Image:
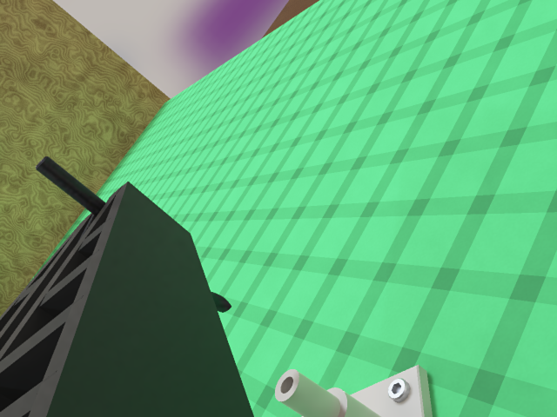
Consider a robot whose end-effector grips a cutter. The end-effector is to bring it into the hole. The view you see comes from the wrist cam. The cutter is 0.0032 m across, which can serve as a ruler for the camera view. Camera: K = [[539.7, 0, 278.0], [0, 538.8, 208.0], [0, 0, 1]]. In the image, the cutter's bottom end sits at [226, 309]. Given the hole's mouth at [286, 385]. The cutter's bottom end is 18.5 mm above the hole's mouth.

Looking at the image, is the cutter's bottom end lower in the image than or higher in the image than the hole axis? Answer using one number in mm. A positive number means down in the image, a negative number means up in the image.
-6.2

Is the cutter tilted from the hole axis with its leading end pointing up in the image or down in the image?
down

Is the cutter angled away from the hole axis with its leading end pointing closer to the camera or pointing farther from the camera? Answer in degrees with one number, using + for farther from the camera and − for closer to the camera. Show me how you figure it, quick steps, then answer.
If it were straight, the cutter would be seen about 66° from end-on
It's seen about 63° from end-on
Its tail end leans 66 - 63 = 3° closer to the camera, so its leading end points farther from the camera
So: 3

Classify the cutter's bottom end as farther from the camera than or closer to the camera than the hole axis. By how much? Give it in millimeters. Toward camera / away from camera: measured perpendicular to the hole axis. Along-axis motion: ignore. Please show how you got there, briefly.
Leading end at [226, 309], hole at [286, 385]
Gap along the axis ≈ 18.5 mm
Pushed straight in, it lands at [287, 350]
Its miss has a component of 17.6 px farther from the camera
Scale that way ≈ 2.47 px/mm
Offset = 17.6 / 2.47 = 7.1 mm
So: farther, 7.1 mm

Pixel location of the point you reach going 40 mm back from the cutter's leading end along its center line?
[75, 189]

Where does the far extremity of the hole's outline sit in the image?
[282, 382]

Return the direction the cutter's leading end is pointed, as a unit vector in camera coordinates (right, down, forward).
[0.66, 0.63, 0.40]

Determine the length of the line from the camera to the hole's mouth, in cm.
12.2 cm

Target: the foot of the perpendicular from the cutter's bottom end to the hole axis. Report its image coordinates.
[221, 342]

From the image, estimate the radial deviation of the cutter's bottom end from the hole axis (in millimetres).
9.4 mm
